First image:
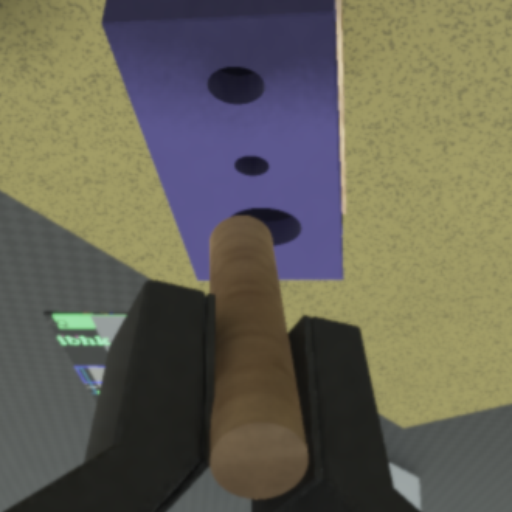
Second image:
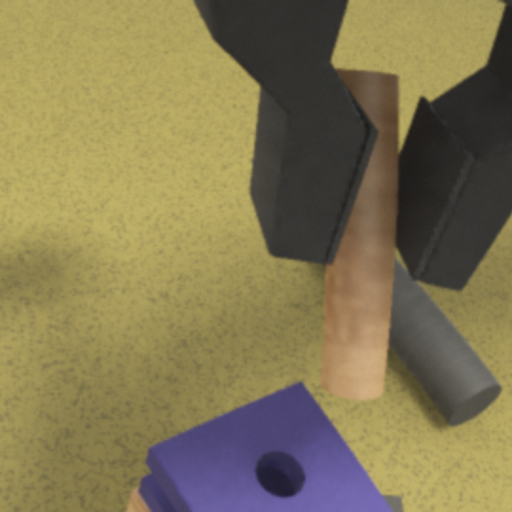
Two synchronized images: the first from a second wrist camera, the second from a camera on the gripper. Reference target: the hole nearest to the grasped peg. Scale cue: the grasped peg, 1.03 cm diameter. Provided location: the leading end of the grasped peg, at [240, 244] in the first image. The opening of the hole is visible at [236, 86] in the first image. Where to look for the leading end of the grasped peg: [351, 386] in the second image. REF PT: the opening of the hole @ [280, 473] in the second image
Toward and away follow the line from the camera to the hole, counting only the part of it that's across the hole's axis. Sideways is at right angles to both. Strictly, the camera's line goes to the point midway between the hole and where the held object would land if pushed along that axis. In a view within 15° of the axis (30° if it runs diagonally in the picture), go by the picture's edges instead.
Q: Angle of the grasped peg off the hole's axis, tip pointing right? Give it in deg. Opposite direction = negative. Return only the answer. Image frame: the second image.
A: +25
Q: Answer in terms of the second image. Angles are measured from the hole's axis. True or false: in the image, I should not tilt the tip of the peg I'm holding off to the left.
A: False
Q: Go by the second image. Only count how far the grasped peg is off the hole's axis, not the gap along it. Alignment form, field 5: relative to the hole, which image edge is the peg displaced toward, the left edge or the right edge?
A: Right edge
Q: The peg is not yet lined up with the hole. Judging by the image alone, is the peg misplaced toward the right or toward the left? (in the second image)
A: Toward the right
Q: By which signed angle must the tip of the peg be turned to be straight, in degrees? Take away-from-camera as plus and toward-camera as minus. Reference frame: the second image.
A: +24°
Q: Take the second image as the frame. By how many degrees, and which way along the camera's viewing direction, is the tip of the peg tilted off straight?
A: 24° toward the camera
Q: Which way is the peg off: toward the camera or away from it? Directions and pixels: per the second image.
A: Away from the camera, 1.9 mm.
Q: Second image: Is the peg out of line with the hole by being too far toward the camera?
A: No
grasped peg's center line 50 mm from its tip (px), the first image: [258, 458]
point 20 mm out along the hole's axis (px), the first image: [229, 176]
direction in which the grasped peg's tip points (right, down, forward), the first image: [-0.05, -0.42, 0.91]
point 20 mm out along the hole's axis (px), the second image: [312, 424]
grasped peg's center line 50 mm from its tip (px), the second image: [361, 75]
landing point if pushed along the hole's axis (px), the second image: [293, 473]
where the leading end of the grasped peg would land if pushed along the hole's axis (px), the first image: [250, 89]
